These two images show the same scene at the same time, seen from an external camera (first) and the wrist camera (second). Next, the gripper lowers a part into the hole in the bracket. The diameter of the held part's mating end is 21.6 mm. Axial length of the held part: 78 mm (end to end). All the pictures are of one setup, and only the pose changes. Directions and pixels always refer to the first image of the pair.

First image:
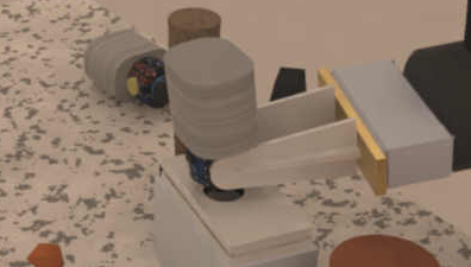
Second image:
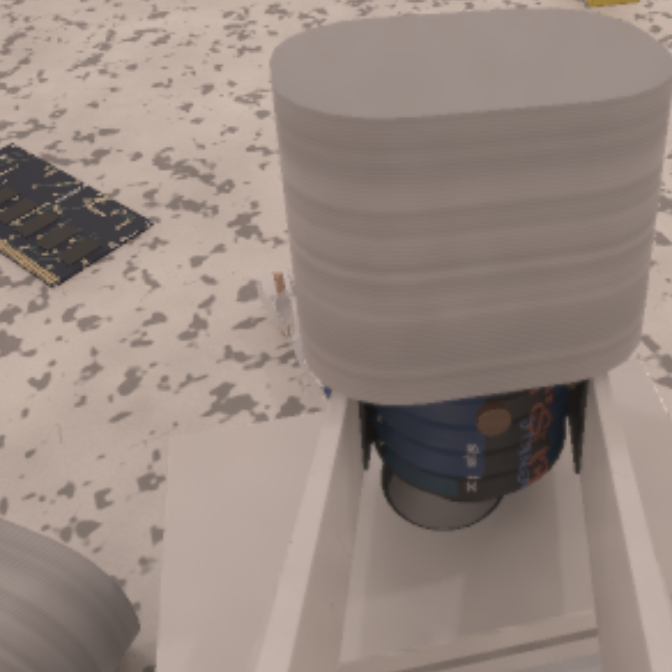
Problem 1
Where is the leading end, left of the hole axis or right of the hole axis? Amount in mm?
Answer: 2 mm left
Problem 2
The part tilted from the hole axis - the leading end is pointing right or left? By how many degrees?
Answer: 7.7° right
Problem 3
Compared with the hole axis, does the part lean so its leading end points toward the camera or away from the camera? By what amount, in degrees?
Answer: 1.2° away
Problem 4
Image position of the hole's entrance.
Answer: [223, 190]
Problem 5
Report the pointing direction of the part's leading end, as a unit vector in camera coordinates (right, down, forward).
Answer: [0.12, 0.78, 0.61]

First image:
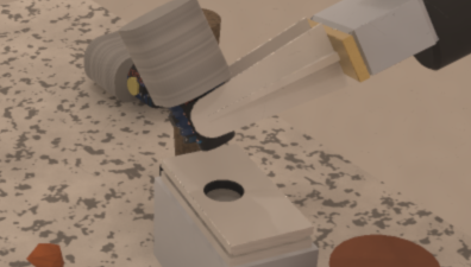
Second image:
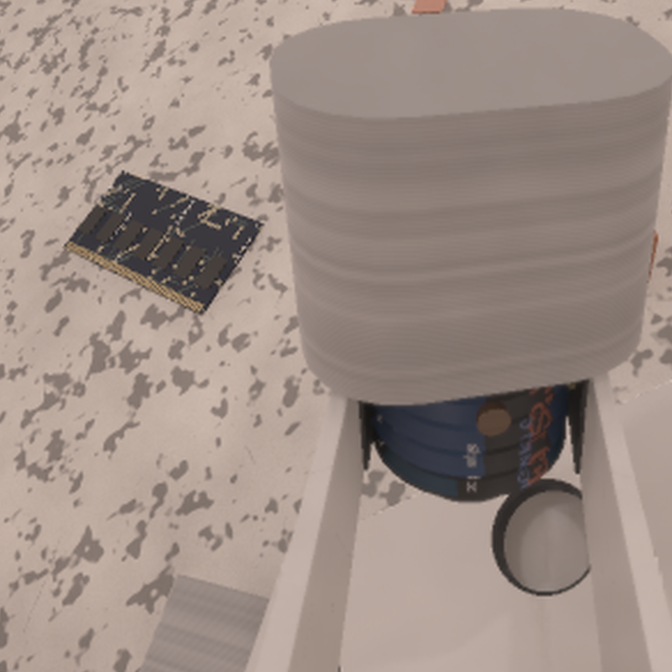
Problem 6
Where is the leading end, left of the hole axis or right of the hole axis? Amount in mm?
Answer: 5 mm left
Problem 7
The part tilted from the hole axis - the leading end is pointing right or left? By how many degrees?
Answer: 28.2° right
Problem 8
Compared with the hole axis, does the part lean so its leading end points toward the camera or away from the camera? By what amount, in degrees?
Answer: 15.7° toward
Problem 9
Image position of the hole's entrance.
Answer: [223, 190]
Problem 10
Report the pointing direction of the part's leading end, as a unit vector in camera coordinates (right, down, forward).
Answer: [0.44, 0.84, 0.30]

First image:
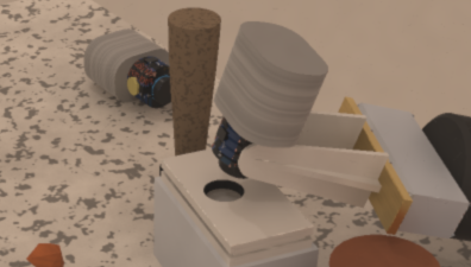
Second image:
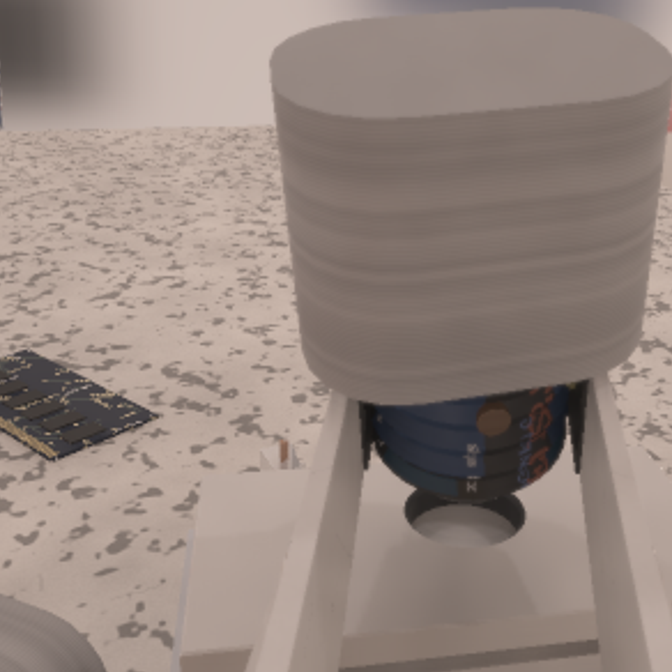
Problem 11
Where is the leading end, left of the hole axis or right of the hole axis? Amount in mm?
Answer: 6 mm right
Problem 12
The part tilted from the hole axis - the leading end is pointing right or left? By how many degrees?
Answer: 15.9° left
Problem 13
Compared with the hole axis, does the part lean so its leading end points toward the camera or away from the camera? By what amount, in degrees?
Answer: 1.6° toward
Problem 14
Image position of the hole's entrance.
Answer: [223, 190]
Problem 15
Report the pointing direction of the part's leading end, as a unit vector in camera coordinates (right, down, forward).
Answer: [-0.29, 0.76, 0.58]
